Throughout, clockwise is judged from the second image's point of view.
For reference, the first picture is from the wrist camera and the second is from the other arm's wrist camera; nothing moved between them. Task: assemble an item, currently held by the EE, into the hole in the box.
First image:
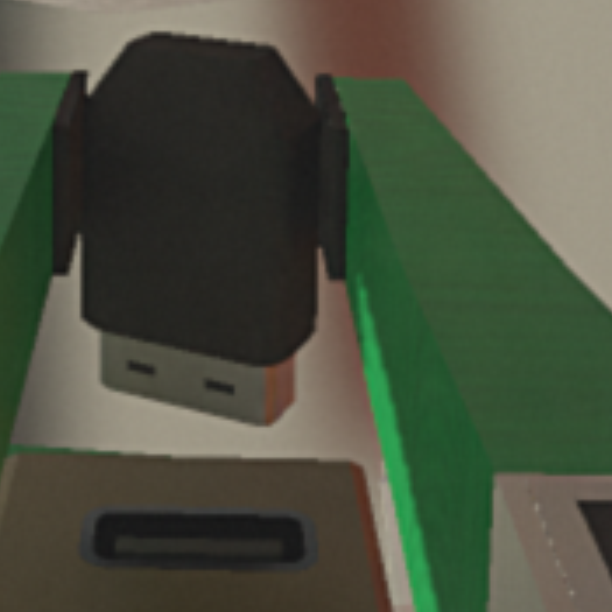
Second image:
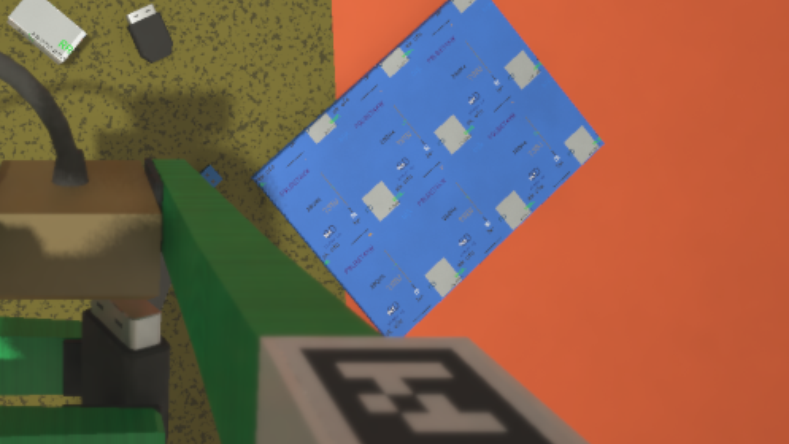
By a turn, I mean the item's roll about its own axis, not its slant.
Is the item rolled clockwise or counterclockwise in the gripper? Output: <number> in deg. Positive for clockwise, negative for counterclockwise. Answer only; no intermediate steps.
-25
